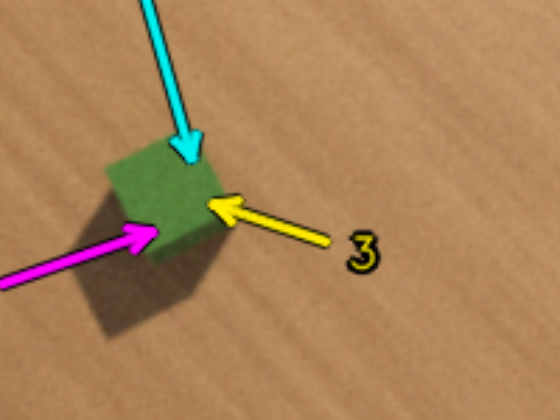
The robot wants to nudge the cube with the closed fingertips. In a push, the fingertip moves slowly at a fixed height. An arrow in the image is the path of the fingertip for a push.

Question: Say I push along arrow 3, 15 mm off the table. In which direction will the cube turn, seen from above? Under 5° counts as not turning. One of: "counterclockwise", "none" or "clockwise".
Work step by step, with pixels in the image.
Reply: The push goes from (326, 241) to (214, 204).
In the image, it goes mostly left.
The center of mass is at (171, 196). Projected to the push's height, it's at (170, 192).
The push's line passes through the center of mass.
Pushing left, through the center of mass, slides it with almost no turn.
Answer: none
